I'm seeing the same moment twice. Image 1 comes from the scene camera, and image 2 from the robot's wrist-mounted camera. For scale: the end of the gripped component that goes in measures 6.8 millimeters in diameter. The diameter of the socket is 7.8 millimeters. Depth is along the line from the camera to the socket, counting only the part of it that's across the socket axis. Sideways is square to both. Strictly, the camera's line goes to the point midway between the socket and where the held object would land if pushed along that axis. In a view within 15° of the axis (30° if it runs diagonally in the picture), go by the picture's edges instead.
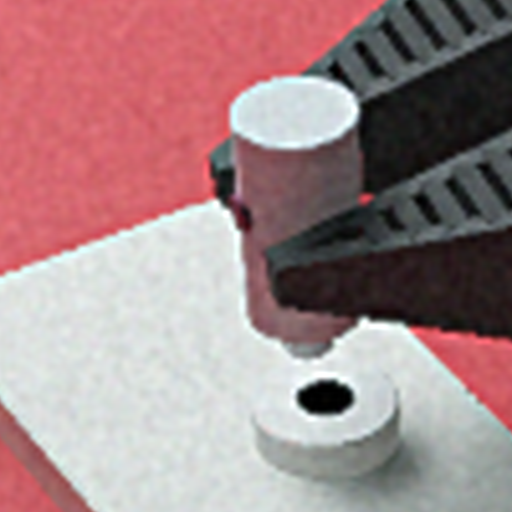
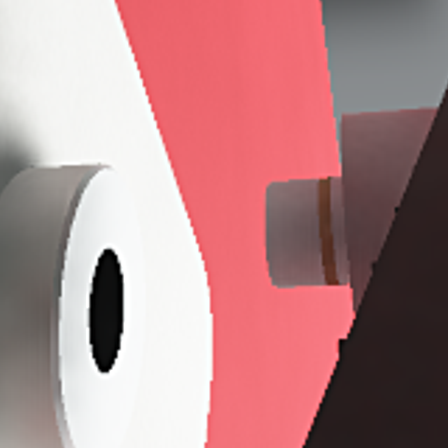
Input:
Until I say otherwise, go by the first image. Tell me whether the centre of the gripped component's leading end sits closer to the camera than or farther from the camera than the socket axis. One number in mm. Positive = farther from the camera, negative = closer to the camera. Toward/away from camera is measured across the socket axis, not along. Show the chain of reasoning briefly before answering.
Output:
The first image: tip at (309, 344), socket at (325, 397)
The second image: tip at (271, 233), socket at (107, 309)
Let g be the gap along the axis, d the offset away from the first image's camera, and s the offset to the right in the first image
s ≈ -1.8 mm
In the first image it looks 6.7 mm out along the axis: 0.78 g + 0.63 d = 6.7
In the second image it looks -4.1 mm across the axis (down is positive): 0.87 d + 0.49 s = -4.1
Solving: g = 11.6 mm, d = -3.7 mm
=> -3.7
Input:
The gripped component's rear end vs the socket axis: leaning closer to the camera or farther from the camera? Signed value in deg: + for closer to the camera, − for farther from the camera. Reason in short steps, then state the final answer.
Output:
Tip at (309, 344)
30 mm back along its center line: (296, 144)
If it were straight, that would be at (301, 145)
The difference has a component of 1.7 px farther from the camera
At about 4.78 px/mm, that's 1.7 / 4.78 = 0.4 mm
Its rear end leans asin(0.4 / 30) = 1° that way, so its tip points closer to the camera
=> -1
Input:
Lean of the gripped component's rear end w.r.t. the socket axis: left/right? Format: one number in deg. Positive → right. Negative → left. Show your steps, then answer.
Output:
Tip at (309, 344)
30 mm back along its center line: (296, 144)
If it were straight, that would be at (301, 145)
The difference has a component of 5.2 px left
At about 8.38 px/mm, that's 5.2 / 8.38 = 0.6 mm
Its rear end leans asin(0.6 / 30) = 1° that way, so its tip points right
=> -1
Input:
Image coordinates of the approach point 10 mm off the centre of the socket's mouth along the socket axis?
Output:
(323, 335)
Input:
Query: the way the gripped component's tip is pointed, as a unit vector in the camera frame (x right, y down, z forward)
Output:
[0.05, 0.81, 0.58]
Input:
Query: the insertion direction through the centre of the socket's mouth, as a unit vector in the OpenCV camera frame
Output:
[0.03, 0.80, 0.59]
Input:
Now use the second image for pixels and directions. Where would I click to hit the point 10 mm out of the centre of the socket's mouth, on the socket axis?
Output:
(250, 301)
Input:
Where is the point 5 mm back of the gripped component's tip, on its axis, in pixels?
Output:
(343, 229)
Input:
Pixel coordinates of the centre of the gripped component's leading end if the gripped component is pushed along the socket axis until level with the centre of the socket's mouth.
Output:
(108, 243)
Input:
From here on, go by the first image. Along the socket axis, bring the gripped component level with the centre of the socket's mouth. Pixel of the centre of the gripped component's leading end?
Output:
(311, 416)
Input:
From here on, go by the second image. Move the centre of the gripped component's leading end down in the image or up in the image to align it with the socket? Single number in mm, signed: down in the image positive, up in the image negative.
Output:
4.1
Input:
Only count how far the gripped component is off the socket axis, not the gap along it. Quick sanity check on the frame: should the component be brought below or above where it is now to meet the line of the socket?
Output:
Below
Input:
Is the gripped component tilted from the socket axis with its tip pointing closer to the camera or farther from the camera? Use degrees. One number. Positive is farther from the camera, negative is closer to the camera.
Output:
-1
